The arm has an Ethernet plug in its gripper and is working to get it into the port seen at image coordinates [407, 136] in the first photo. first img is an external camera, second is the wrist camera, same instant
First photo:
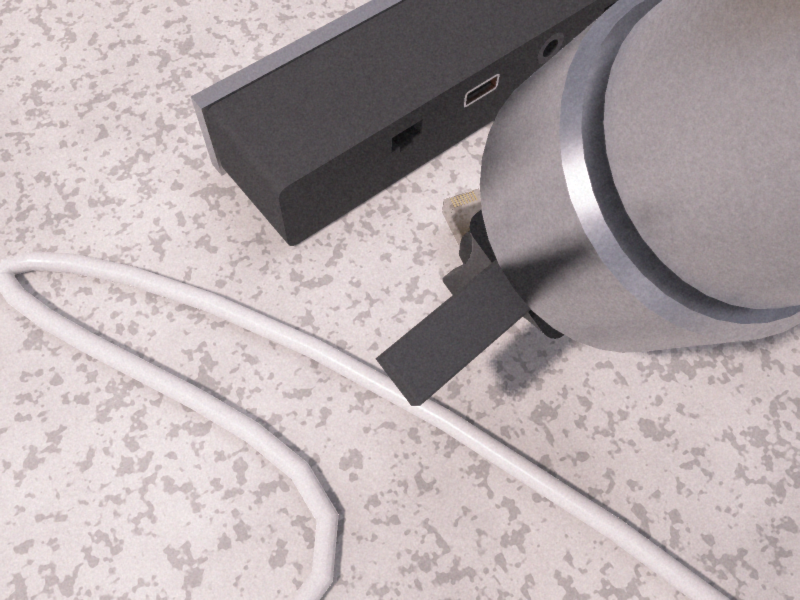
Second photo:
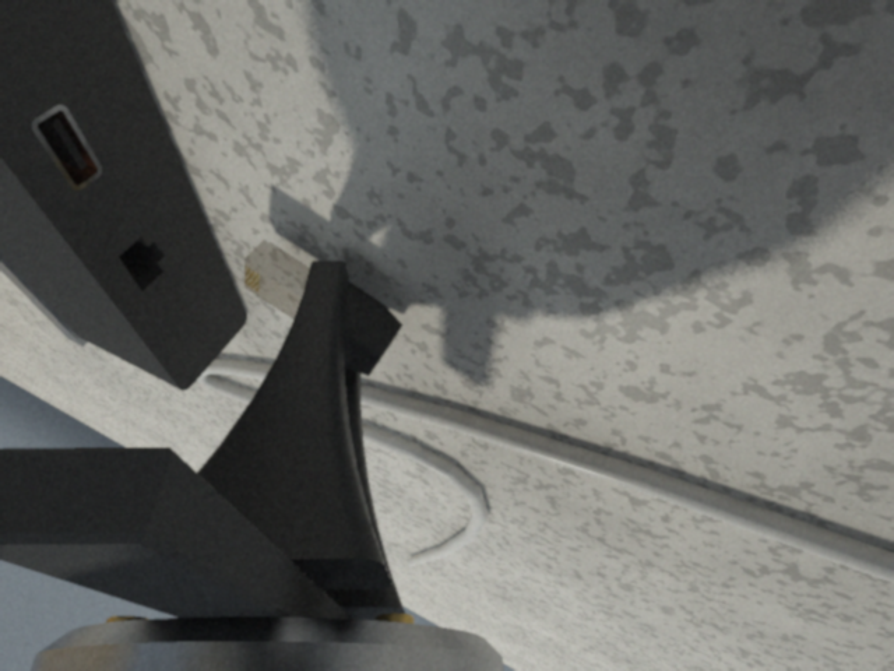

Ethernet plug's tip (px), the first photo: [460, 200]
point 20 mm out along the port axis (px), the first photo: [450, 178]
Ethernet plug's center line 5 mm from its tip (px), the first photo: [466, 212]
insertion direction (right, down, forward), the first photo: [-0.62, -0.70, 0.36]
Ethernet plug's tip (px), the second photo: [253, 263]
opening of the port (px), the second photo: [142, 264]
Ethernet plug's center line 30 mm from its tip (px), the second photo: [369, 339]
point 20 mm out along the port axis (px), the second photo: [216, 299]
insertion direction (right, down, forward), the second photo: [-0.90, -0.39, 0.19]
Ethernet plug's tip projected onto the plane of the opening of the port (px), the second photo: [170, 226]
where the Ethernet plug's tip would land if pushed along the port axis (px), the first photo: [413, 153]
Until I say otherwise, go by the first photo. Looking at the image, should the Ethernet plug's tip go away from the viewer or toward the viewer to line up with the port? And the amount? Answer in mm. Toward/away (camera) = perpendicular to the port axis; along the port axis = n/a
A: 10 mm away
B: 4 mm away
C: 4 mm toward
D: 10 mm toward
D
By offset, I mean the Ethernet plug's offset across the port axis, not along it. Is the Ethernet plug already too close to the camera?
No
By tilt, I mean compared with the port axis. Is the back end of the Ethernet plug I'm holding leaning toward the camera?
Yes.
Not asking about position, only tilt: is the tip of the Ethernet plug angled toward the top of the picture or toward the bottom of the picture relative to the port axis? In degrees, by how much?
up, 14.7°
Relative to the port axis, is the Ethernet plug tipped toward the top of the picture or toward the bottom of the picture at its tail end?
down
